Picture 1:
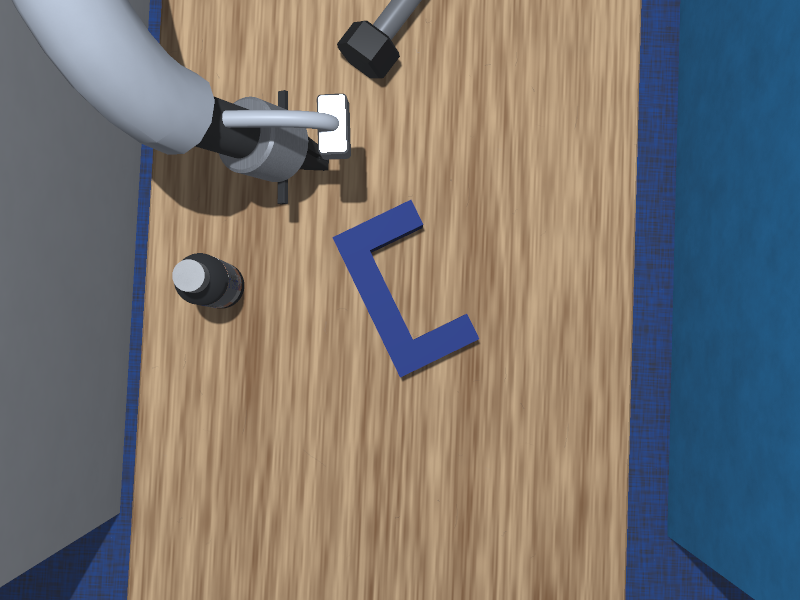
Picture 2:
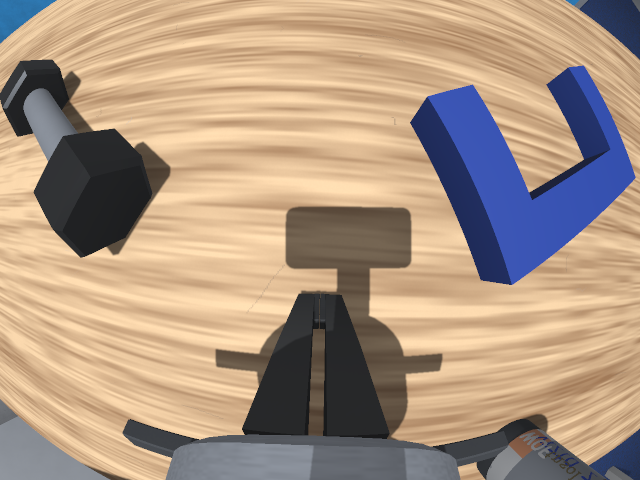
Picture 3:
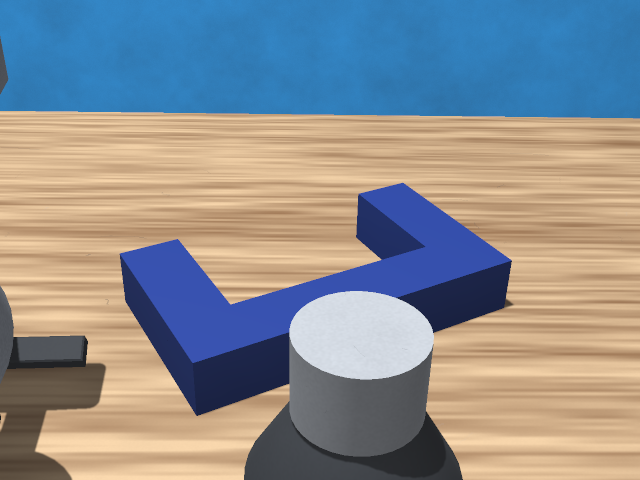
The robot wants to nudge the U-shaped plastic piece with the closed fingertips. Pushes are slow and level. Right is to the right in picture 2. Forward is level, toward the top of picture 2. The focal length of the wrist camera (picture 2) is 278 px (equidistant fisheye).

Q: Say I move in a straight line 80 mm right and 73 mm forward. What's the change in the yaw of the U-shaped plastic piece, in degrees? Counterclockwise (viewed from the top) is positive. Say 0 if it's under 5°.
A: -10

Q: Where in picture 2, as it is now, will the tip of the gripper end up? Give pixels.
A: [476, 145]
